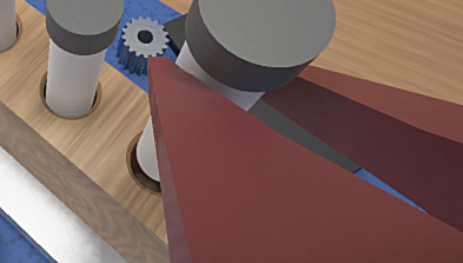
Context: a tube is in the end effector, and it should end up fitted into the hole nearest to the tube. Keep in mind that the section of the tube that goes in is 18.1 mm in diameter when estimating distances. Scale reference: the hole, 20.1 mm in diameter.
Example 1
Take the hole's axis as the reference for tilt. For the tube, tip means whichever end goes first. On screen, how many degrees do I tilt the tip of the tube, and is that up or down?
5°, down
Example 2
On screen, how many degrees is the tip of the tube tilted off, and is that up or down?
5°, up
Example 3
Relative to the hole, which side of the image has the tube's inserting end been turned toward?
Right
